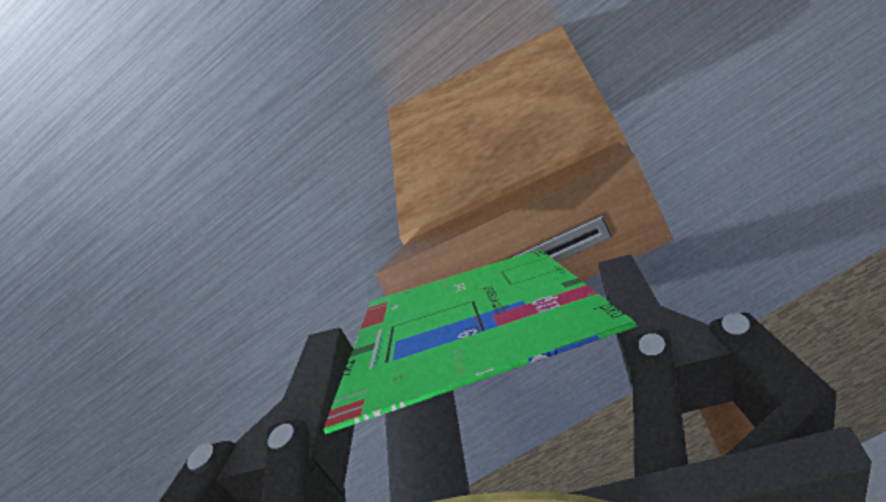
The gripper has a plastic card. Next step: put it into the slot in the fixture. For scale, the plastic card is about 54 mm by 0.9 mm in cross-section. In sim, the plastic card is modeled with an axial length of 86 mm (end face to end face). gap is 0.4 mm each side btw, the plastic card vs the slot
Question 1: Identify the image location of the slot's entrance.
[524, 265]
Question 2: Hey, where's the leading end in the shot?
[457, 275]
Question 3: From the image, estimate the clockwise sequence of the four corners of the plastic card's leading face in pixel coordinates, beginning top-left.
[375, 299], [535, 250], [536, 253], [375, 302]
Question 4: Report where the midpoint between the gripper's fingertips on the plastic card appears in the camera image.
[477, 316]
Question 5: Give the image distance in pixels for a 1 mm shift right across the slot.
3.0
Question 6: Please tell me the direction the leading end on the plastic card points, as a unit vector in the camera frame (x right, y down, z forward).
[-0.19, 0.02, 0.98]
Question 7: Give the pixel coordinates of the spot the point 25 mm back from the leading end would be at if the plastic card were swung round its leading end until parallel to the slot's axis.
[442, 304]
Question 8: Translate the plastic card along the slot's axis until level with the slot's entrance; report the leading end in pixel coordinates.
[465, 261]
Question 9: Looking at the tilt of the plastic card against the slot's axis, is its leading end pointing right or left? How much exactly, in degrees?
10 deg left
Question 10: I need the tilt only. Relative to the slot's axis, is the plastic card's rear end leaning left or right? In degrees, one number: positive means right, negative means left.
10
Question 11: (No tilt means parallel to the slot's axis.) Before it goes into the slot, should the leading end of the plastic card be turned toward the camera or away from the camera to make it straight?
toward
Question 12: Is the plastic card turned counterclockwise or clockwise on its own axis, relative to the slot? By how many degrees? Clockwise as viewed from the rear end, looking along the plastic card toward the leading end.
11 deg clockwise
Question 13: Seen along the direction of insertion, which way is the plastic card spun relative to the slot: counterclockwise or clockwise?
It's spun clockwise.
